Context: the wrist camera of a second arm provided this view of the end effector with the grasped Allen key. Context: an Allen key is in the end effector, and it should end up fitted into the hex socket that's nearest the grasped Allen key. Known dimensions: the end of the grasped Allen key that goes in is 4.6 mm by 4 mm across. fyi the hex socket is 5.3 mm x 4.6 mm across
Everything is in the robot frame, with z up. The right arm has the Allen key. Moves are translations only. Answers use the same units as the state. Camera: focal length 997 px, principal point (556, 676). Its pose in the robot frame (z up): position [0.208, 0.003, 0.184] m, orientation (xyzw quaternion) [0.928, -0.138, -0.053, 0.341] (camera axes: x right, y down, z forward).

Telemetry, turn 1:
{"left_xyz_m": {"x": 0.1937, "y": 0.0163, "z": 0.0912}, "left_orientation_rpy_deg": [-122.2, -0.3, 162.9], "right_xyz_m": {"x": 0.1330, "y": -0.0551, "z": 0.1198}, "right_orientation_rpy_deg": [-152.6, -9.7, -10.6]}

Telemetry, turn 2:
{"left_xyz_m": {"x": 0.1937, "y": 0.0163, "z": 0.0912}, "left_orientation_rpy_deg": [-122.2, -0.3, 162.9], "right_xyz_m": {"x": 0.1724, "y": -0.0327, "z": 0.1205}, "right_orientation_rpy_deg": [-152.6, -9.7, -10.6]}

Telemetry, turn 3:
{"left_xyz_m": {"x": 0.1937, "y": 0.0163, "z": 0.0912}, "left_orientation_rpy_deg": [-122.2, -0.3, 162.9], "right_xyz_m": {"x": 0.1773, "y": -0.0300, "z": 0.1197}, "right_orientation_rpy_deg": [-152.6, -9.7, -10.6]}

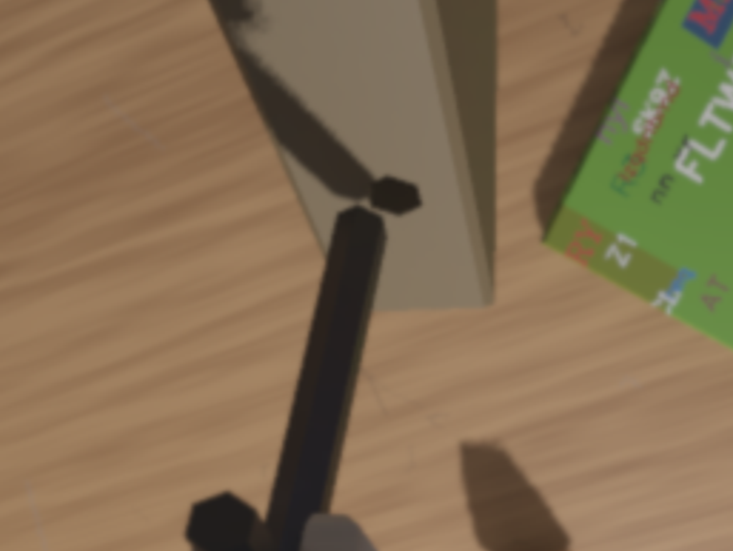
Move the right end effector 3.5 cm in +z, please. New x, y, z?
{"x": 0.1773, "y": -0.0300, "z": 0.1547}

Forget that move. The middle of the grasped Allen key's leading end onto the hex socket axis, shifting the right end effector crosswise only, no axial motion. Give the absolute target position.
{"x": 0.1797, "y": -0.0308, "z": 0.1197}
